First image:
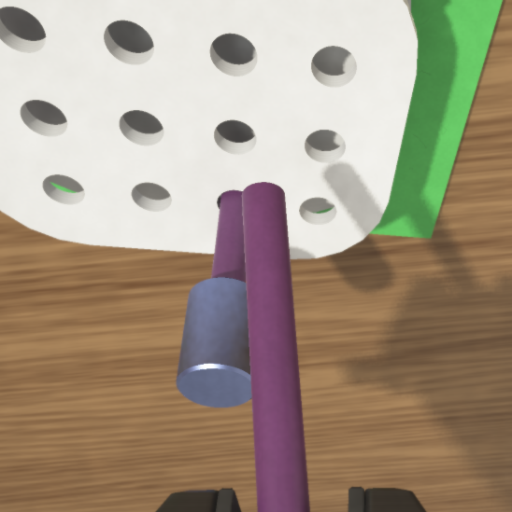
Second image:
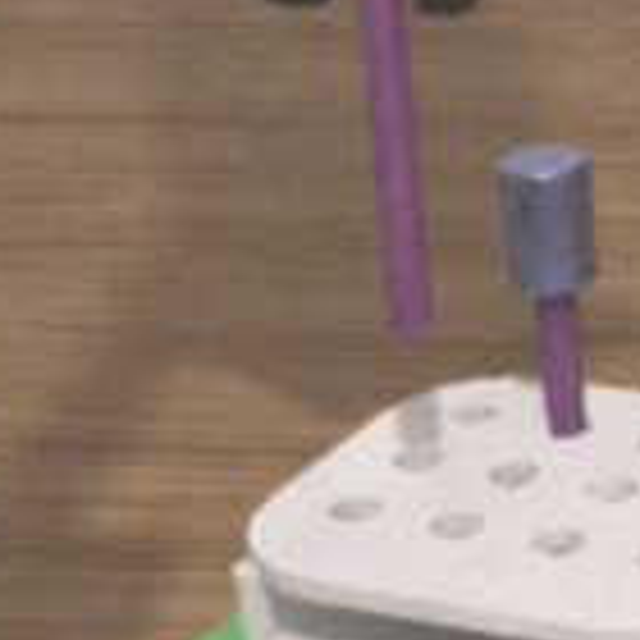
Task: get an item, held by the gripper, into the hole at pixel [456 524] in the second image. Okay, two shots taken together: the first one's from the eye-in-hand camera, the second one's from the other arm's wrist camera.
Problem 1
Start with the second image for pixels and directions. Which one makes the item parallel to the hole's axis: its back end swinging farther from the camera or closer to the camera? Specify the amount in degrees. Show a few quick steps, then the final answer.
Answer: If it were straight, the item would be seen about 67° from end-on
It's seen about 79° from end-on
Its back end leans 79 - 67 = 12° farther from the camera, so its leading end points closer to the camera
Answer: Closer, 12°
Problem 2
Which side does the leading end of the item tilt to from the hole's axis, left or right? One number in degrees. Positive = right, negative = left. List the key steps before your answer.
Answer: Leading end at (412, 326)
30 mm back along its center line: (391, 110)
If it were straight, that would be at (389, 120)
The difference has a component of 2.9 px right
At about 7.63 px/mm, that's 2.9 / 7.63 = 0.4 mm
Its back end leans asin(0.4 / 30) = 1° that way, so its leading end points left
Answer: -1
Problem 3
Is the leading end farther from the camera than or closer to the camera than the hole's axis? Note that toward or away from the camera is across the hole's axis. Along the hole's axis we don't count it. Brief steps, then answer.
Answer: The second image: leading end at (412, 326), hole at (456, 524)
The first image: leading end at (263, 195), hole at (233, 55)
Let g be the gap along the axis, d the offset away from the second image's camera, and s the offset to the right in the second image
s ≈ -3.0 mm
In the second image it looks 27.7 mm out along the axis: 0.89 g + 0.46 d = 27.7
In the first image it looks 6.6 mm across the axis (right is positive): 0.66 d - 0.75 s = 6.6
Solving: g = 27.7 mm, d = 6.6 mm
Answer: Farther
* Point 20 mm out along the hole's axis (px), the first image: (223, 134)
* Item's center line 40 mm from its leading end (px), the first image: (280, 463)
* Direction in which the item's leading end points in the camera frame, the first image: [-0.12, -0.91, 0.39]
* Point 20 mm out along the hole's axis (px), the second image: (442, 394)
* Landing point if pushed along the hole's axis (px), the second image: (432, 506)
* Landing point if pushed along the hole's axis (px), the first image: (271, 80)
